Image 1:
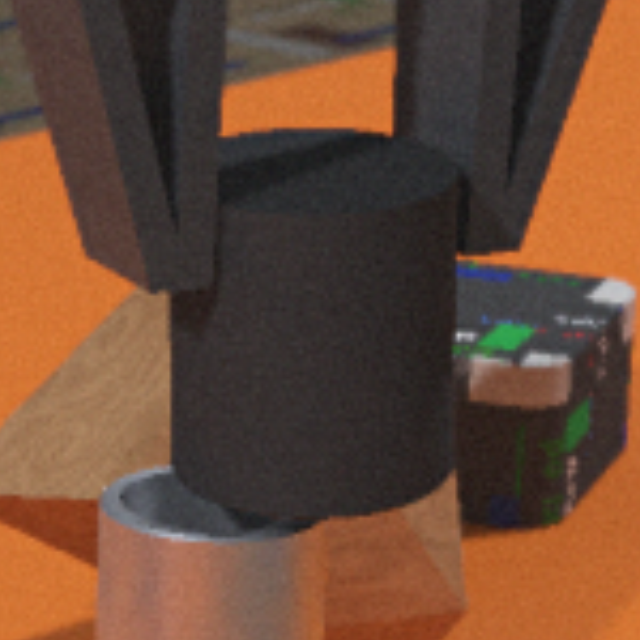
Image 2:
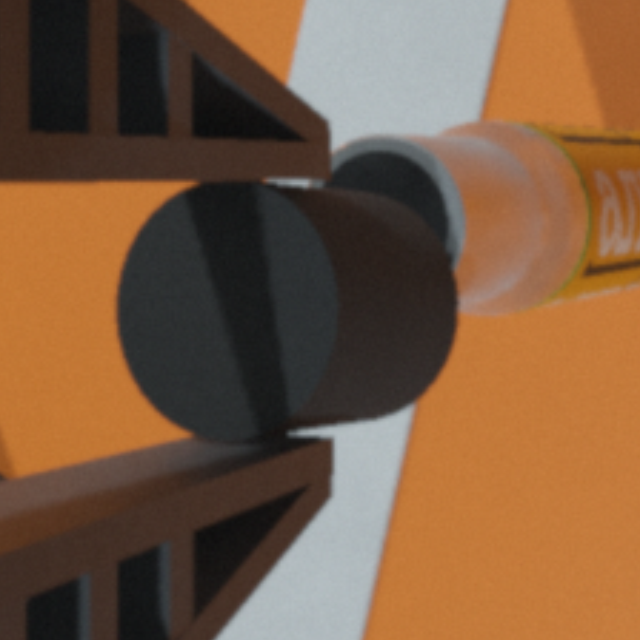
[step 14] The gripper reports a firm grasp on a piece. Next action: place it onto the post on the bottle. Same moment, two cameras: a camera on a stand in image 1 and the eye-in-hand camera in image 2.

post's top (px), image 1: [213, 499]
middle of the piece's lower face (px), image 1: [312, 466]
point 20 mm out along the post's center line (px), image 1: [223, 203]
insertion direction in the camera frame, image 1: [-0.02, 0.96, 0.27]
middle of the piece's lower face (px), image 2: [356, 306]
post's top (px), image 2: [379, 224]
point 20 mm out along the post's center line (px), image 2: [261, 232]
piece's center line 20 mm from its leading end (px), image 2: [226, 308]
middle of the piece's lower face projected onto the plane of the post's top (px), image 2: [365, 304]
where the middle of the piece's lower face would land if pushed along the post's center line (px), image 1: [311, 492]

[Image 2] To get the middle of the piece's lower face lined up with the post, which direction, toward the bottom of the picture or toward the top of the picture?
up

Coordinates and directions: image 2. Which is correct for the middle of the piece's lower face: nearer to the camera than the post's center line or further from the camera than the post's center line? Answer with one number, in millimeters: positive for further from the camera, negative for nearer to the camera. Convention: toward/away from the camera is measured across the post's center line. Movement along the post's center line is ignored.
2.0

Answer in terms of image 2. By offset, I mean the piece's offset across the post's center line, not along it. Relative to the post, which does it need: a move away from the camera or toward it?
toward

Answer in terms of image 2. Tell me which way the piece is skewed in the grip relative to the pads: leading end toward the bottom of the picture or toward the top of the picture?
down

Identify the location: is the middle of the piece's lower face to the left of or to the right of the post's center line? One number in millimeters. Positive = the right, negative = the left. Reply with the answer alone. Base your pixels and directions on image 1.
6.3

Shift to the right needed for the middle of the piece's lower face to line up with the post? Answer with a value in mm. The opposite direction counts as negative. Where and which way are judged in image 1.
-6.3
